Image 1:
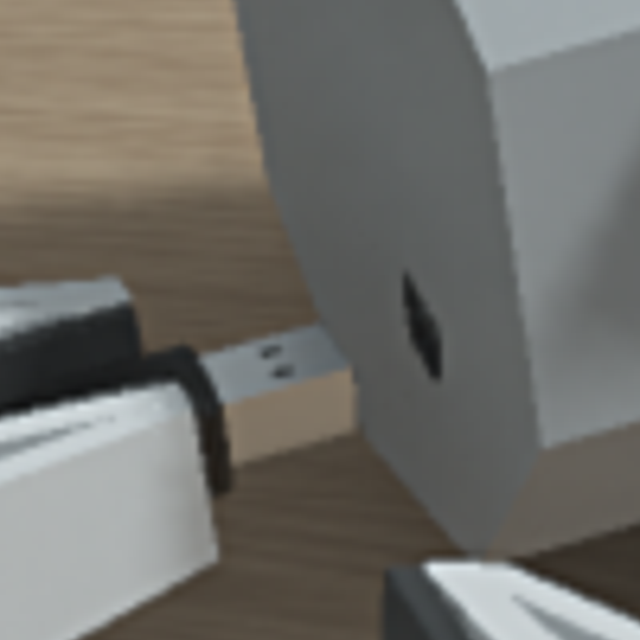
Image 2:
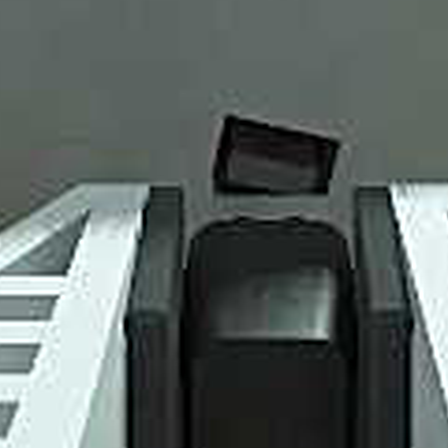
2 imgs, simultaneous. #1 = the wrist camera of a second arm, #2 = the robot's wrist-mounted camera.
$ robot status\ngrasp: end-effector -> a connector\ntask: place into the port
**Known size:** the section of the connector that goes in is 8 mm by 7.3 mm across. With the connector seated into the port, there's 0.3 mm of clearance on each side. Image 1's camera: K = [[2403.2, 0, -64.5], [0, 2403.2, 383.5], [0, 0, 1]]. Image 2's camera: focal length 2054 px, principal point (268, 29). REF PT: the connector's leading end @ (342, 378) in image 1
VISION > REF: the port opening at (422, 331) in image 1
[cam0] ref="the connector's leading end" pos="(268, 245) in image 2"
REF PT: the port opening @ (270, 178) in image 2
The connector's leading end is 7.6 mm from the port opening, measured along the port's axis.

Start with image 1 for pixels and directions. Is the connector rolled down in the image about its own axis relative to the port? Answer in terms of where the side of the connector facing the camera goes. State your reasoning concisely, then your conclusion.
Across its tip, its midline runs from (338, 344) to (347, 412)
Matched to the port, that would run from (341, 350) to (344, 407)
So it's rolled about 13° up in the image
=> No
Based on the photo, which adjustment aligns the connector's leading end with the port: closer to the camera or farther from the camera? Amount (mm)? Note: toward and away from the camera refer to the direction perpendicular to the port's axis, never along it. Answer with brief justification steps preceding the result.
Image 1: tip at (342, 378), port at (422, 331)
Image 2: tip at (268, 245), port at (270, 178)
Let g be the gap along the axis, d the offset away from image 1's camera, and s the offset downward in image 1
s ≈ 2.0 mm
In image 1 it looks 7.7 mm out along the axis: 0.97 g + 0.26 d = 7.7
In image 2 it looks -0.2 mm across the axis (right is positive): -0.83 d + 0.56 s = -0.2
Solving: g = 7.5 mm, d = 1.6 mm
=> Closer, 1.6 mm
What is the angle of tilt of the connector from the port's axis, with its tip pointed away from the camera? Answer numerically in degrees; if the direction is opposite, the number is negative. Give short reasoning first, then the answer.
If it were straight, the connector would be seen about 77° from end-on
It's seen about 77° from end-on
Its back end leans 77 - 77 = 0°
=> 0
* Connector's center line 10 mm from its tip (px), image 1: (234, 410)
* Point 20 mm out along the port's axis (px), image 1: (204, 394)
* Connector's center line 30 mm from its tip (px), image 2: (268, 418)
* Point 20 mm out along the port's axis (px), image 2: (271, 269)
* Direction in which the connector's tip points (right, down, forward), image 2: [0.00, -0.22, 0.98]
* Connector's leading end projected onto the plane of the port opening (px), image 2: (268, 212)
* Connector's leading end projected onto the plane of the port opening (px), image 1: (425, 355)
